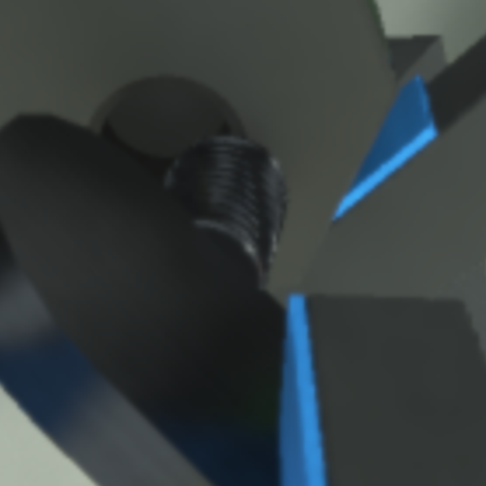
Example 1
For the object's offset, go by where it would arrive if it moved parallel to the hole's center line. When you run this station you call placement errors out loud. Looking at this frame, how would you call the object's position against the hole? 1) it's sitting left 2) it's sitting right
2

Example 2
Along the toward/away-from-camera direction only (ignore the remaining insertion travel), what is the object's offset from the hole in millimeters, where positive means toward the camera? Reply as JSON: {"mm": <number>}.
{"mm": -2}

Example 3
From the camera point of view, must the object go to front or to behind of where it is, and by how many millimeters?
To front, 2 mm

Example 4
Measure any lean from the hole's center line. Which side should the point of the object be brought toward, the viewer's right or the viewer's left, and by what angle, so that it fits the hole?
The viewer's left, 9°
